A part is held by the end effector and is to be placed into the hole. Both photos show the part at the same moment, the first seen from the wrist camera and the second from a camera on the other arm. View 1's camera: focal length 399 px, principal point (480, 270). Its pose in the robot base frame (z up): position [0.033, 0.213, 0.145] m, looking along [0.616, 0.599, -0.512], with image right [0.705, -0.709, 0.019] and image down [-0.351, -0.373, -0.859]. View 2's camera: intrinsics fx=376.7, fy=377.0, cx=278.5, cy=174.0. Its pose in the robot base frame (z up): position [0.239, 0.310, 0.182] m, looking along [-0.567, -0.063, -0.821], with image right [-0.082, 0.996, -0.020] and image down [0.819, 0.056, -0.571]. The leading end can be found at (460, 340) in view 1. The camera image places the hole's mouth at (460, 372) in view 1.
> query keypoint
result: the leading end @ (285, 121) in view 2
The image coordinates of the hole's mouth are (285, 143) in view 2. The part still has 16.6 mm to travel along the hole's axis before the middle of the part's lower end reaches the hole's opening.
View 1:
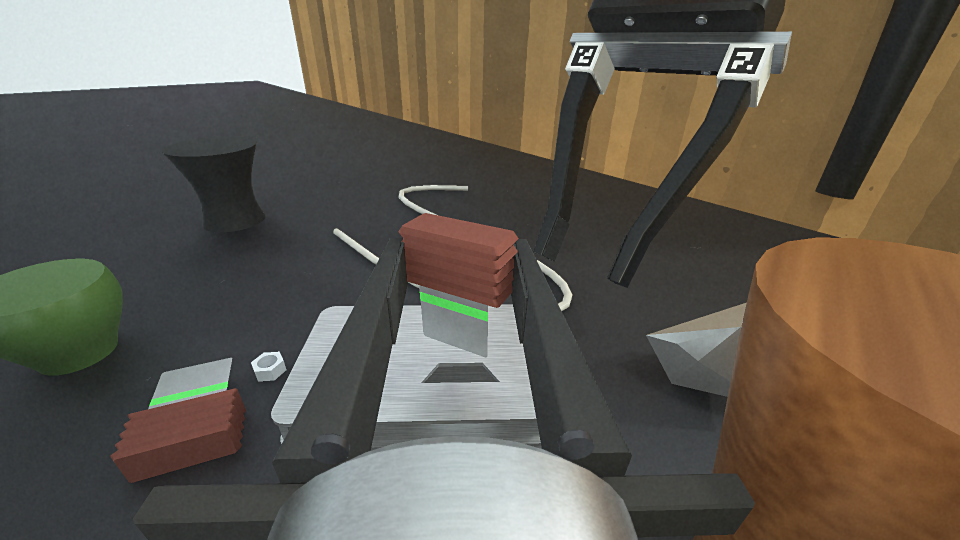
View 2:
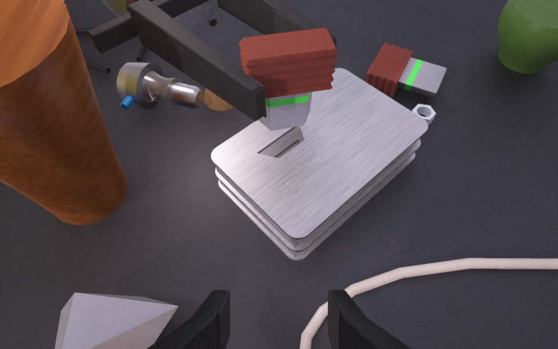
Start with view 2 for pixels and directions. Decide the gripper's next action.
Roll the part 30 deg counterclockwise, as seen from its back end. Then push it straight in.
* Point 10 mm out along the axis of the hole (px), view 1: (460, 353)
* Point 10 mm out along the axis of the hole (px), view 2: (285, 130)
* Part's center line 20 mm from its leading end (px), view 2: (286, 91)
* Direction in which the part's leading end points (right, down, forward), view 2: [-0.01, 0.56, 0.83]
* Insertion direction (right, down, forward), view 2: [0.02, 0.57, 0.82]
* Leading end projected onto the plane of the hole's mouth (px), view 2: (285, 143)
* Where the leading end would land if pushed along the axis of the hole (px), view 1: (460, 372)

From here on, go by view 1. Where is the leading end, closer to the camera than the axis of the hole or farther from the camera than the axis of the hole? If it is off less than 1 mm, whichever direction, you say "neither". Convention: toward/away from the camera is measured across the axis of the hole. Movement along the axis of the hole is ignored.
neither

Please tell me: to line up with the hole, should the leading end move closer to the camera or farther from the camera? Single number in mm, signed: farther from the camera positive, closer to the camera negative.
-0.2
